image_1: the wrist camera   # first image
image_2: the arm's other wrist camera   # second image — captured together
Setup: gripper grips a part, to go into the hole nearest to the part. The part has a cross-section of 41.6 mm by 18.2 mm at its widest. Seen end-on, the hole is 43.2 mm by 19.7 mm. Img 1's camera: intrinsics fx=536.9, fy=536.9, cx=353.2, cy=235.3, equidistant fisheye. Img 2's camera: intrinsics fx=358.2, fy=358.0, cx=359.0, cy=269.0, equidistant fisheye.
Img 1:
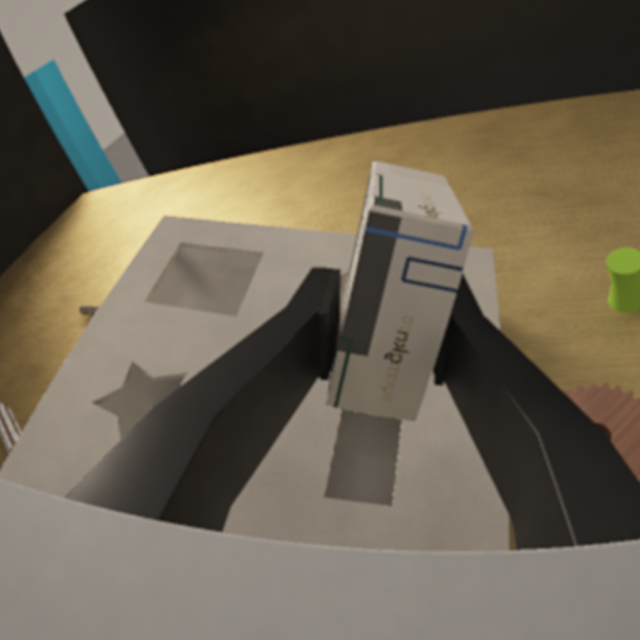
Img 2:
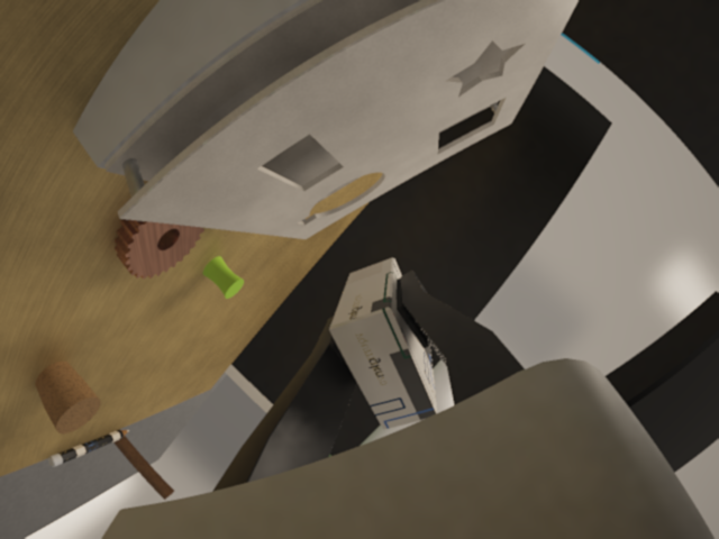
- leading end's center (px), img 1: [372, 361]
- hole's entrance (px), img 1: [367, 440]
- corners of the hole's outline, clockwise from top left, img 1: [346, 382], [405, 389], [392, 506], [323, 497]
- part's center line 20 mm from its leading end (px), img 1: [391, 284]
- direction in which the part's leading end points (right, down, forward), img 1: [-0.20, 0.93, 0.32]
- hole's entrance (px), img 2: [306, 167]
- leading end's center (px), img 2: [365, 287]
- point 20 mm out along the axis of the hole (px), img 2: [331, 214]
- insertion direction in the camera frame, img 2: [-0.48, -0.88, 0.06]
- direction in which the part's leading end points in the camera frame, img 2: [-0.40, -0.87, -0.28]
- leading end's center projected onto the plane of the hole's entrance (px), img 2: [298, 162]
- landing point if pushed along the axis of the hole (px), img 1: [364, 462]

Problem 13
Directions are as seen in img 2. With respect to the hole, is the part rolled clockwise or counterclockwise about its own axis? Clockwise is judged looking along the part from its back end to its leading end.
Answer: counterclockwise

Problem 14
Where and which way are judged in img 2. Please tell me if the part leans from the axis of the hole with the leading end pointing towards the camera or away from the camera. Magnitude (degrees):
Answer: 19.9° towards

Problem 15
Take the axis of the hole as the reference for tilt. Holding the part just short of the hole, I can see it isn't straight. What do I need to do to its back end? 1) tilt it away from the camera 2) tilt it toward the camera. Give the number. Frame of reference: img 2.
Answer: 2

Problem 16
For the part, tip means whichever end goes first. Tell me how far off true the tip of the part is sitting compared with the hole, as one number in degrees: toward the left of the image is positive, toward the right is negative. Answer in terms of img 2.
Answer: -3.8°

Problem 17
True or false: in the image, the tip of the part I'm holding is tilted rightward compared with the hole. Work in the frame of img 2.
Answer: True

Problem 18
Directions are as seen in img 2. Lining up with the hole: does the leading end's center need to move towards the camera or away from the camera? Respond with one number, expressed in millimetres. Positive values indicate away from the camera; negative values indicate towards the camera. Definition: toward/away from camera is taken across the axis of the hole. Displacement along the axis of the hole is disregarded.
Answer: 7.9

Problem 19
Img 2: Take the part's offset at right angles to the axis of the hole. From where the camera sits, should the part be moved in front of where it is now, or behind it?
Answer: behind

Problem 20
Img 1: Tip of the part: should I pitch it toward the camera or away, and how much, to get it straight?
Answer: Away, 18.4°
